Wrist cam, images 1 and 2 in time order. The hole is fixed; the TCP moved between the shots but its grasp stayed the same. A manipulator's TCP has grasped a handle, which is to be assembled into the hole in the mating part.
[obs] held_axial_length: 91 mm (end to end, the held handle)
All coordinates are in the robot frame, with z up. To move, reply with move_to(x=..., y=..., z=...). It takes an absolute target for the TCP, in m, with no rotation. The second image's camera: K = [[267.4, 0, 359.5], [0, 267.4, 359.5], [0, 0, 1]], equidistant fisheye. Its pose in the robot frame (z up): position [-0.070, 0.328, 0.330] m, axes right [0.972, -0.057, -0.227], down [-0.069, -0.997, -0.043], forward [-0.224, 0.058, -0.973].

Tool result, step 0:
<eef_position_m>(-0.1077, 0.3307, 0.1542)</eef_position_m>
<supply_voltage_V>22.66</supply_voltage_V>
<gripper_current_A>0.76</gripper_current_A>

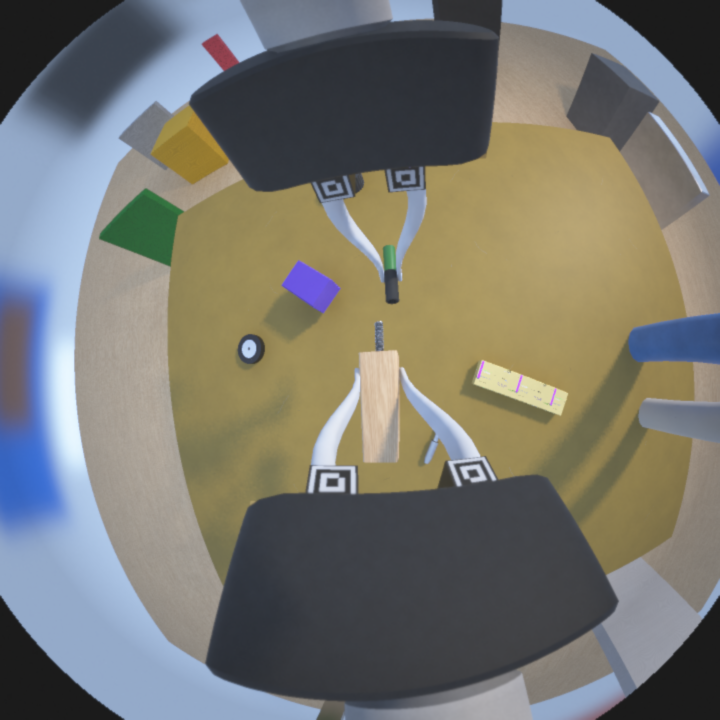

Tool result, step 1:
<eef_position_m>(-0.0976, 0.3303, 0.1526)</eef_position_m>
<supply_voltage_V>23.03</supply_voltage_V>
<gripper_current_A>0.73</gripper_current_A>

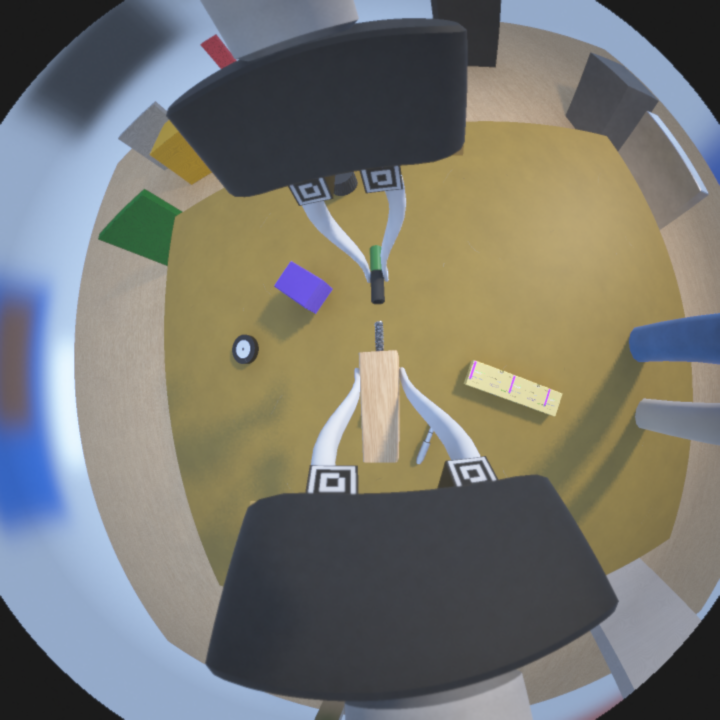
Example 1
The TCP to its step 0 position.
move_to(x=-0.1077, y=0.3307, z=0.1542)

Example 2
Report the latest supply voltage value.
23.03 V

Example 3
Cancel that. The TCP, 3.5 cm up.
move_to(x=-0.0976, y=0.3303, z=0.1876)
